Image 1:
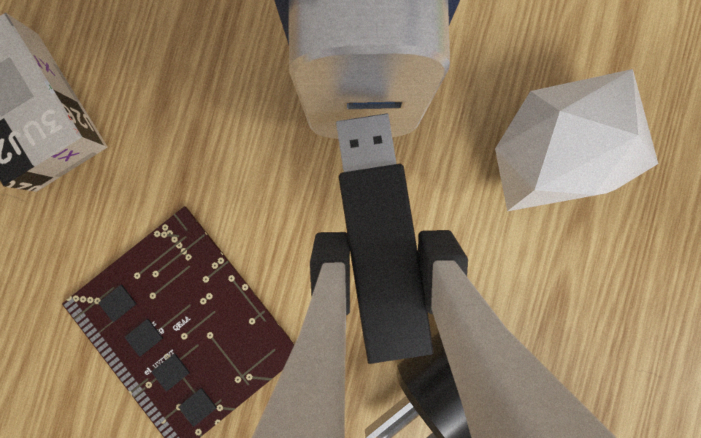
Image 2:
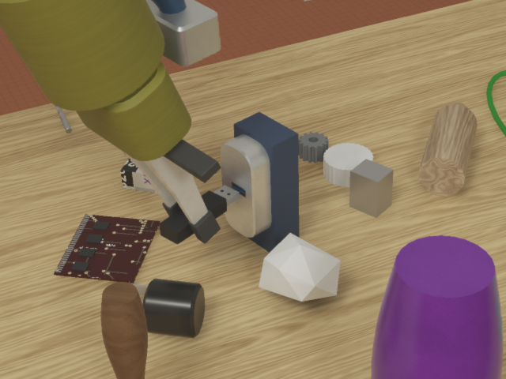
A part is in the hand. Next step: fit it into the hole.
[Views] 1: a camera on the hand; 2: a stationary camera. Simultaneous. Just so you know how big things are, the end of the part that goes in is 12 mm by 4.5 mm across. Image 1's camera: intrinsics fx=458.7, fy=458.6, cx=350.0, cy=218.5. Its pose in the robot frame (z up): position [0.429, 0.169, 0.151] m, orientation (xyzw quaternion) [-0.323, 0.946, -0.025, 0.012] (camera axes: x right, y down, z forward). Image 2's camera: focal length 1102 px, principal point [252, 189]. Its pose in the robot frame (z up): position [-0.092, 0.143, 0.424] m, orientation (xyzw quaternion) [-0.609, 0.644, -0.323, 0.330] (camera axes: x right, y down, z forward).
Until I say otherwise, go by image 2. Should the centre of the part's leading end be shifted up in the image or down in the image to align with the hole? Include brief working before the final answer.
Leading end at [232, 191], hole at [238, 189]
Gap along the axis ≈ 2.9 mm
Pushed straight in, it lands at [235, 189]
Its miss has a component of 1.6 px up in the image
Scale that way ≈ 1.68 px/mm
Offset = 1.6 / 1.68 = 1.0 mm
Answer: down
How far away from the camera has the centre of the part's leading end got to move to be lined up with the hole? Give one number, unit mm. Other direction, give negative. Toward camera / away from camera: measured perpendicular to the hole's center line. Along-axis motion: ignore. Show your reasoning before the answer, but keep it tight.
Image 2: leading end at [232, 191], hole at [238, 189]
Image 1: leading end at [361, 119], hole at [374, 105]
Let g be the gap along the axis, d the offset away from image 2's camera, and s the offset downward in image 2
s ≈ -1.0 mm
In image 2 it looks 4.0 mm out along the axis: 0.86 g + 0.51 d = 4.0
In image 1 it looks -2.9 mm across the axis (right is positive): -0.78 d + 0.63 s = -2.9
Solving: g = 2.9 mm, d = 2.9 mm
Answer: -2.9
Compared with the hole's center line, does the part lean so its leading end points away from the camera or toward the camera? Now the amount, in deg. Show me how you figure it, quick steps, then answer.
If it were straight, the part would be seen about 59° from end-on
It's seen about 54° from end-on
Its rear end leans 59 - 54 = 5° toward the camera, so its leading end points away from the camera
Answer: away, 5°
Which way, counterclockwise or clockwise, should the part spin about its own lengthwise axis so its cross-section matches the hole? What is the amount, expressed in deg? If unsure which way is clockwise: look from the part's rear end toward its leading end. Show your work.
Across its leading end, its midline runs from [224, 187] to [239, 194]
Matched to the hole, that would run from [224, 187] to [239, 194]
So it's rolled about 0°
Answer: 0°
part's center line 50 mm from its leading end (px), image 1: [396, 338]
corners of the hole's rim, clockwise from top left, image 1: [346, 102], [402, 101], [400, 107], [347, 109]
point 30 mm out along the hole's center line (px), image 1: [377, 238]
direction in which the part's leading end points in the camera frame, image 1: [-0.15, -0.99, 0.05]
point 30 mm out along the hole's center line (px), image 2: [199, 210]
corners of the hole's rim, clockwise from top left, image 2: [231, 182], [245, 190], [245, 197], [232, 188]
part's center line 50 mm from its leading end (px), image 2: [173, 230]
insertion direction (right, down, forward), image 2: [0.75, -0.40, 0.52]
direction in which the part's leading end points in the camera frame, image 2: [0.66, -0.45, 0.60]
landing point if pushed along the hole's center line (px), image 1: [361, 107]
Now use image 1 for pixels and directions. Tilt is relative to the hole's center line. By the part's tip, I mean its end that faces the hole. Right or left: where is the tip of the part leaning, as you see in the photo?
left
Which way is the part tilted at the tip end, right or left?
Left
